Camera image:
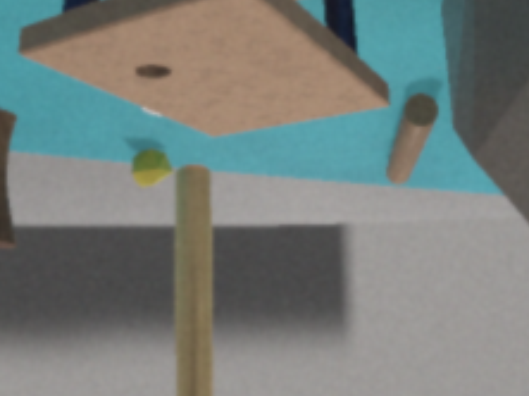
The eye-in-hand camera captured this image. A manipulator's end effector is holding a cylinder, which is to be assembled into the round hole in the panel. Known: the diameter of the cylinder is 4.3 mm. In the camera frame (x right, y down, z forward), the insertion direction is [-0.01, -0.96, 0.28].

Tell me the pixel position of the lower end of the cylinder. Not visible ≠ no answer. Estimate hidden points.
(193, 167)
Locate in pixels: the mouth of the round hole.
(152, 71)
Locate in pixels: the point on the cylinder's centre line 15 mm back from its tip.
(193, 291)
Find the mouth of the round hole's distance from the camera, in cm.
9.5 cm
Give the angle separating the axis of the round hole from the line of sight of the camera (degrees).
69
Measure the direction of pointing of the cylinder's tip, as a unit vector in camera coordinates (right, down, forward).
[-0.01, -0.96, 0.27]
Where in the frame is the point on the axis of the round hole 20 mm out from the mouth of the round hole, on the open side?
(149, 220)
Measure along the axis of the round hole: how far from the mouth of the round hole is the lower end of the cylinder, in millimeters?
14.3 mm
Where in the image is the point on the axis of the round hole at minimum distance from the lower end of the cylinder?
(150, 176)
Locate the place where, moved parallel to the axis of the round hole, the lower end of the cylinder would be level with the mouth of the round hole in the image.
(193, 57)
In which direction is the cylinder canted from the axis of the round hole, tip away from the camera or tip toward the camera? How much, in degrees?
0 deg
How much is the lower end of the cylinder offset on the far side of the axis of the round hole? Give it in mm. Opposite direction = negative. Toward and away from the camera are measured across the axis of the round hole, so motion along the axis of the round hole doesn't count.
-5.3
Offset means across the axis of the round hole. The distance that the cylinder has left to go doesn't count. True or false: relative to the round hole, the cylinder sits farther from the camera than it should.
False
